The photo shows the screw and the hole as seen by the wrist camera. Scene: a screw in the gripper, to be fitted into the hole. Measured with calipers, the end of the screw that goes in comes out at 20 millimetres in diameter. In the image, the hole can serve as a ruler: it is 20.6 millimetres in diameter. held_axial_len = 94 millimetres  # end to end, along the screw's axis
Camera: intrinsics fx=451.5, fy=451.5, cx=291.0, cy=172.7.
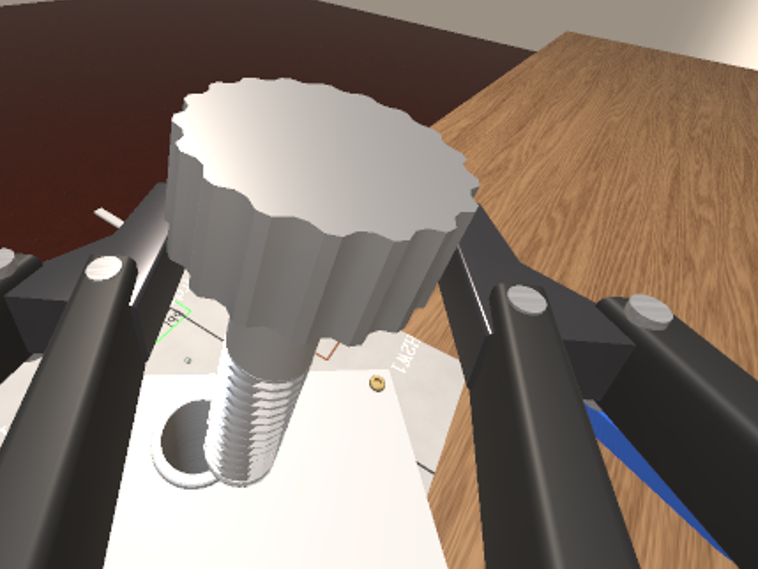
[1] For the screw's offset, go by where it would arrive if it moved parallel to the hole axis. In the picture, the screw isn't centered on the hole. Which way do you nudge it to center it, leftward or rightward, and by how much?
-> Leftward, 11.1 mm
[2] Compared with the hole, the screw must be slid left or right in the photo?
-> Left
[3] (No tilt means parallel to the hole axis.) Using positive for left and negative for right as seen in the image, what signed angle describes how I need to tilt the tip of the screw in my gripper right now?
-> -8°
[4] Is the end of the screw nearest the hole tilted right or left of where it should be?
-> left
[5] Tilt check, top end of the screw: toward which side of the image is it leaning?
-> Right
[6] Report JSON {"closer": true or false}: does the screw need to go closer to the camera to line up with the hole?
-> {"closer": false}
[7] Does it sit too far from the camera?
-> No.
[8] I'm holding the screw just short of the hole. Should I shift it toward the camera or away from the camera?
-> I should shift it away from the camera.
